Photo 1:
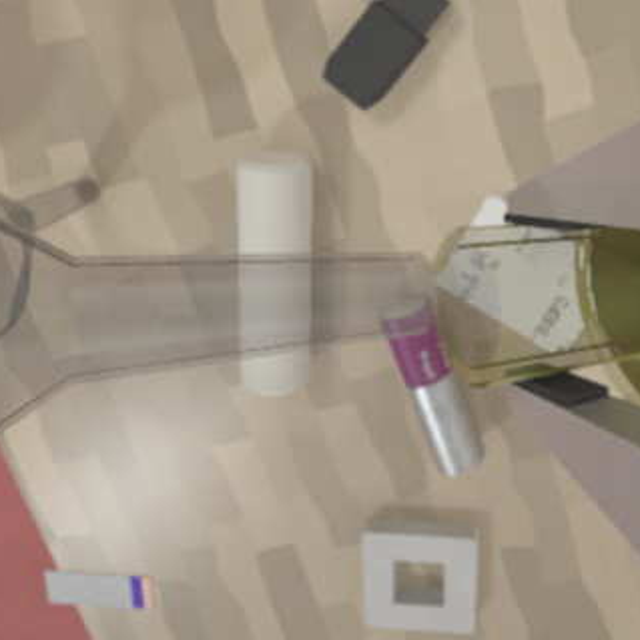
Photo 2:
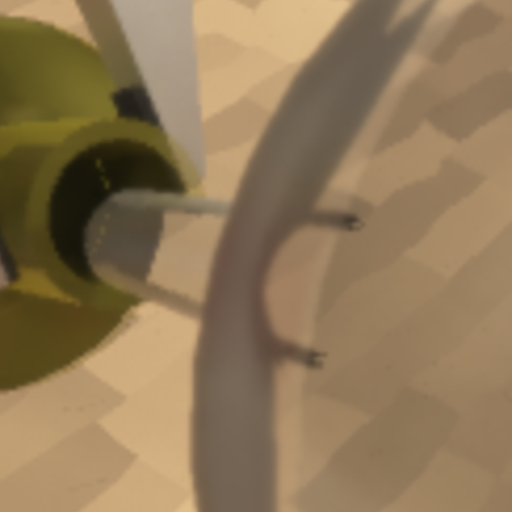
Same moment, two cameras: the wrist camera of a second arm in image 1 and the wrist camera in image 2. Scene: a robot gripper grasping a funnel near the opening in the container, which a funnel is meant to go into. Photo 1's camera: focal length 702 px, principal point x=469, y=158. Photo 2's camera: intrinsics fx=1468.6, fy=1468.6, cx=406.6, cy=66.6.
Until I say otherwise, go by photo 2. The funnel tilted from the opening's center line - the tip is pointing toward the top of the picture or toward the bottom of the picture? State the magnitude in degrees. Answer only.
up, 3°
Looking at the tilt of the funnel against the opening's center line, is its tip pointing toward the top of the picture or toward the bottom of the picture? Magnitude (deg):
up, 3°
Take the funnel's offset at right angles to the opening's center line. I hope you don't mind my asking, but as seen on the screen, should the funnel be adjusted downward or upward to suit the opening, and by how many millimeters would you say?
Upward, 2.7 mm
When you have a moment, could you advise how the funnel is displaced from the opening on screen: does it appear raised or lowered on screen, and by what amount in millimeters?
Lowered, 2.7 mm
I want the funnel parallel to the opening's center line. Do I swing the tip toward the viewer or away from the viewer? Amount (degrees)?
away, 1°
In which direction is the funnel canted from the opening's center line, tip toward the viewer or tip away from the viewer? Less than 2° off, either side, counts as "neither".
neither
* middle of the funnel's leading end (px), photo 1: x=419, y=292
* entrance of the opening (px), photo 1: x=467, y=306
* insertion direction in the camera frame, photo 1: [0.86, 0.00, 0.51]
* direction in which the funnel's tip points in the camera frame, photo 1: [0.89, 0.02, 0.46]
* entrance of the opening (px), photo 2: x=119, y=213
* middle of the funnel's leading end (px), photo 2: x=131, y=239
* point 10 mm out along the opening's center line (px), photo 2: x=156, y=216
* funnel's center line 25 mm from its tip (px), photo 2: x=239, y=266
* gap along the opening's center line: 6.4 mm
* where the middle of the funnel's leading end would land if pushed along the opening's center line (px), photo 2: x=108, y=236
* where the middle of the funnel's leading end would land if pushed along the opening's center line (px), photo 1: x=460, y=287
